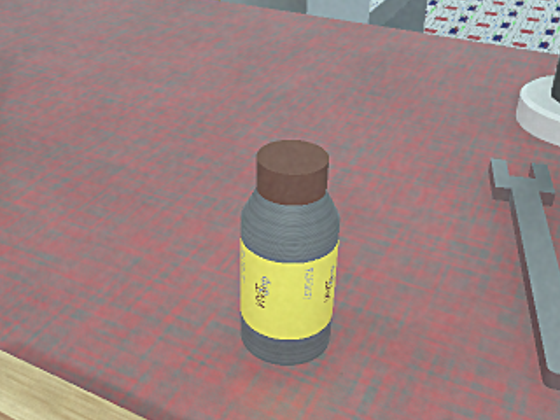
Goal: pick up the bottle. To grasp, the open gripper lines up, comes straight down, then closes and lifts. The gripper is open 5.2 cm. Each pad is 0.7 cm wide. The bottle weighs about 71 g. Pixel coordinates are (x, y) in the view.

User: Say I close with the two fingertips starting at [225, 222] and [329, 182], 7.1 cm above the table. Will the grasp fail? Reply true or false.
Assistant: false
